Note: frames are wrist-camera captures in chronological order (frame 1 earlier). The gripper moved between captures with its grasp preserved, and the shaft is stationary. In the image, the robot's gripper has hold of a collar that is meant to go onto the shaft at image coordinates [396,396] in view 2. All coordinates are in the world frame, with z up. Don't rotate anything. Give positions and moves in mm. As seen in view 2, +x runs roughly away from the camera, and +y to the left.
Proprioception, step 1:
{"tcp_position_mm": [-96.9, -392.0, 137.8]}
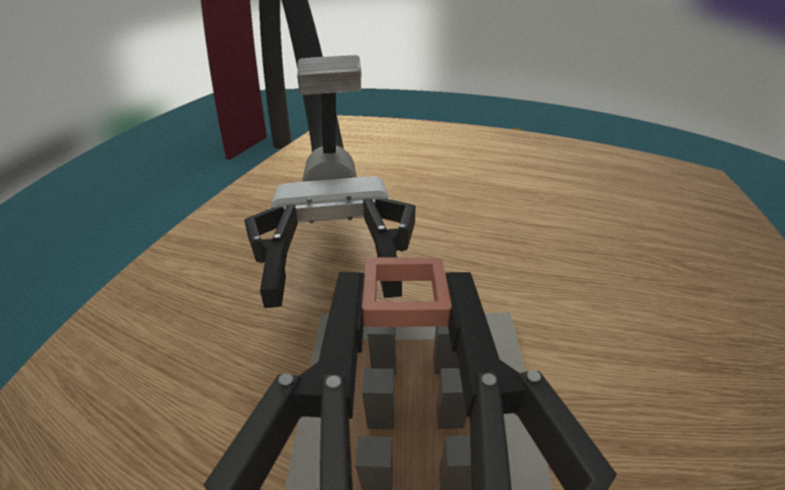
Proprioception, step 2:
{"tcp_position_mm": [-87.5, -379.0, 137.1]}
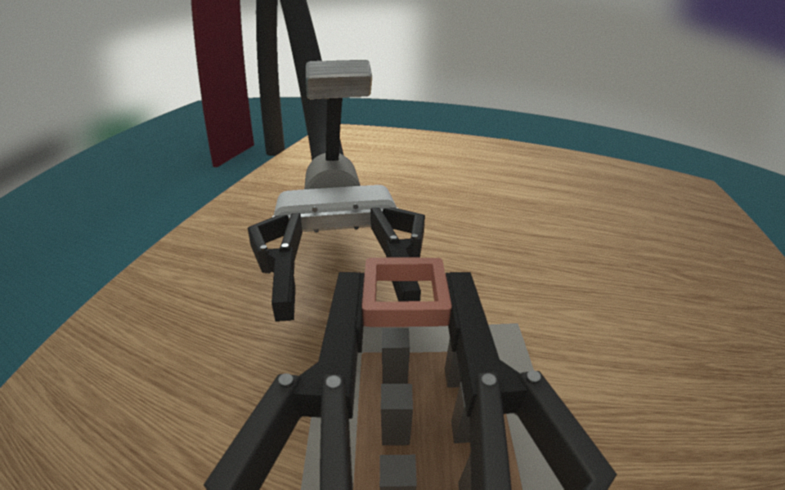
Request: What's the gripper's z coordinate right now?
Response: 137.1 mm
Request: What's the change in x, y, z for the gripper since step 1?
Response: [9.4, 13.0, -0.7]
